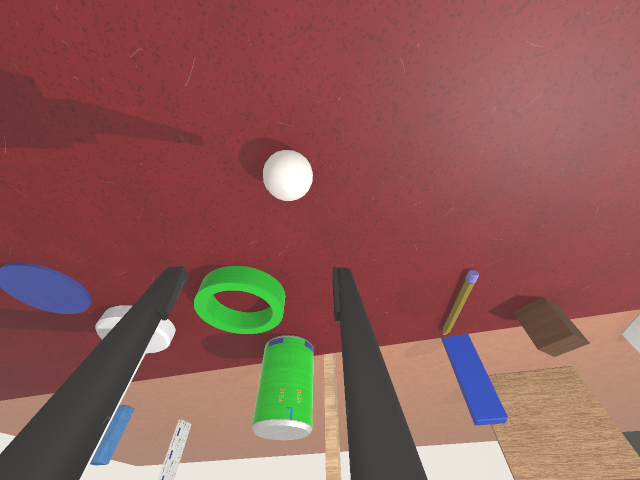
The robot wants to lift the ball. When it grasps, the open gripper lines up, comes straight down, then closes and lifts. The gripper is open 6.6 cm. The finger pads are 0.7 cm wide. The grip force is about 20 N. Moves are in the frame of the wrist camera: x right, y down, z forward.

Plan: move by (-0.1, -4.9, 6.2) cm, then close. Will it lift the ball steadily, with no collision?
No.

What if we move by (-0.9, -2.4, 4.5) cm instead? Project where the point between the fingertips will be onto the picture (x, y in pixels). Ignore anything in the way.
(261, 224)

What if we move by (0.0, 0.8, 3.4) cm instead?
(273, 278)
